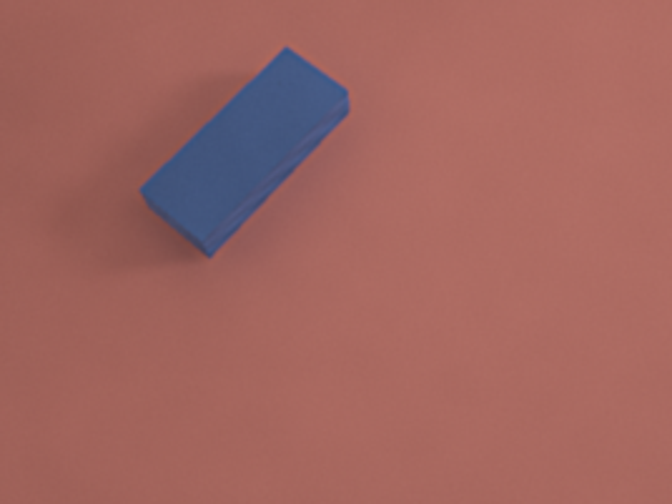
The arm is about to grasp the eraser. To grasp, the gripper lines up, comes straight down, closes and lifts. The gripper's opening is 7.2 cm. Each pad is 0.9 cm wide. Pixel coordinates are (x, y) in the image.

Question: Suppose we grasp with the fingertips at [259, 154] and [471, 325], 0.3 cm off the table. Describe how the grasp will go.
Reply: A finger hits the eraser on the way in.
